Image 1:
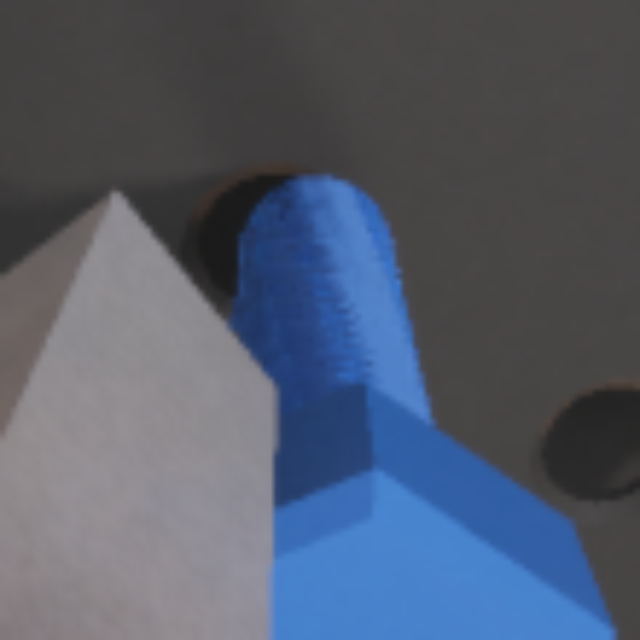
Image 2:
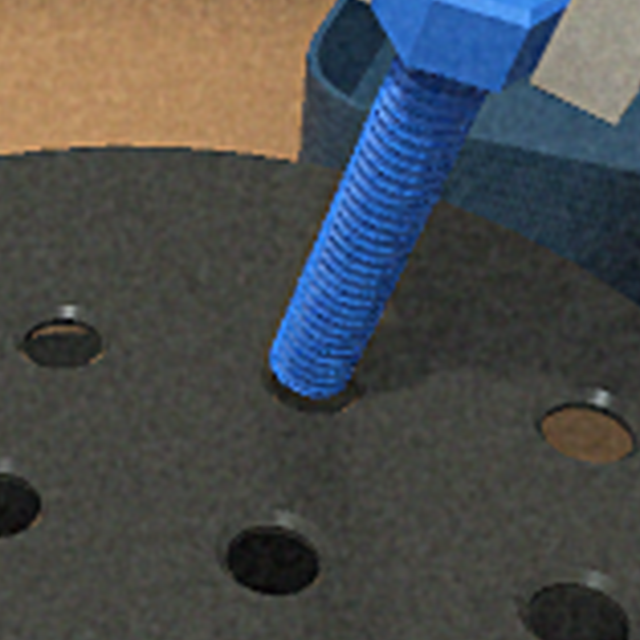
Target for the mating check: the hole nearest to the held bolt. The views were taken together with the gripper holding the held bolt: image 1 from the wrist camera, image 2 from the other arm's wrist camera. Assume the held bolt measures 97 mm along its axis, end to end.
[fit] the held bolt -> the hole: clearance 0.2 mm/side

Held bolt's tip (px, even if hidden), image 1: (315, 246)
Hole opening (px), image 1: (274, 248)
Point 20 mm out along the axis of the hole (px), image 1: (299, 338)
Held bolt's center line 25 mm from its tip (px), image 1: (319, 317)
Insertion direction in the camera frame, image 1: [-0.14, -0.40, 0.91]
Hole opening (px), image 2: (314, 378)
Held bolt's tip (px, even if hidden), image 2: (308, 367)
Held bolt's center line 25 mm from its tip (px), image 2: (348, 279)
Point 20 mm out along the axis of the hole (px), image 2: (321, 299)
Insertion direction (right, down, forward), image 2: [0.07, 0.79, 0.61]
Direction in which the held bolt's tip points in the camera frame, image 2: [-0.12, 0.68, 0.72]
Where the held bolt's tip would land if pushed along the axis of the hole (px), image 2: (306, 393)
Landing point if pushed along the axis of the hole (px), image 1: (306, 218)
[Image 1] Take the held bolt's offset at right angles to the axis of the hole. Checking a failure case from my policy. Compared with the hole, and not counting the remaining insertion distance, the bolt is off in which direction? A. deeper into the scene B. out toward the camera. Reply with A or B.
B
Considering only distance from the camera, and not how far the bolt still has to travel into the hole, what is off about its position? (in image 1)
It is too close to the camera
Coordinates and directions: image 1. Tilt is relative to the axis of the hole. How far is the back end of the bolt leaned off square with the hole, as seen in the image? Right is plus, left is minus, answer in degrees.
-4°
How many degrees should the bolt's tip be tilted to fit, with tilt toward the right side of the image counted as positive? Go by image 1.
-4°
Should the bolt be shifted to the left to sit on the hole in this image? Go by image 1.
Yes
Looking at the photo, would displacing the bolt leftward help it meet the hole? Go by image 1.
Yes
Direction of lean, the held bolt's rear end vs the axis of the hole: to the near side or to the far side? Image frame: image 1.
Near side
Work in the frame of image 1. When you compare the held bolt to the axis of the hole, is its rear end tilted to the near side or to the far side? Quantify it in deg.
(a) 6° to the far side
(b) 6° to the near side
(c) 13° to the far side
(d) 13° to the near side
d
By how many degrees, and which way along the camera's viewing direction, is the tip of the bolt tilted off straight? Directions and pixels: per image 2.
6° away from the camera
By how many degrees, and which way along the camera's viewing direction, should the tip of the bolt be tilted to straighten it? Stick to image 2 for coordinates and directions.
6° toward the camera
